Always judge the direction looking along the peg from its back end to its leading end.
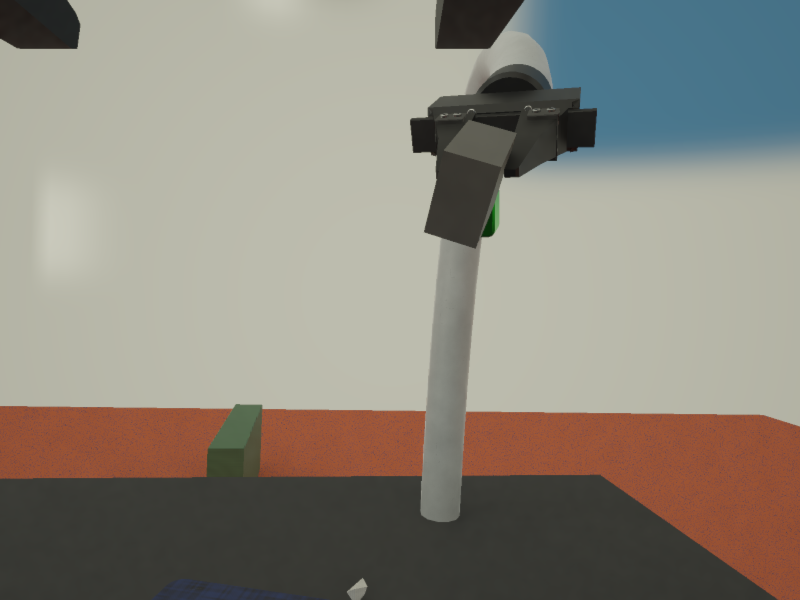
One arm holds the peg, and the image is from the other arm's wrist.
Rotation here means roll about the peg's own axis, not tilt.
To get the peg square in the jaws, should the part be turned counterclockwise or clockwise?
Clockwise
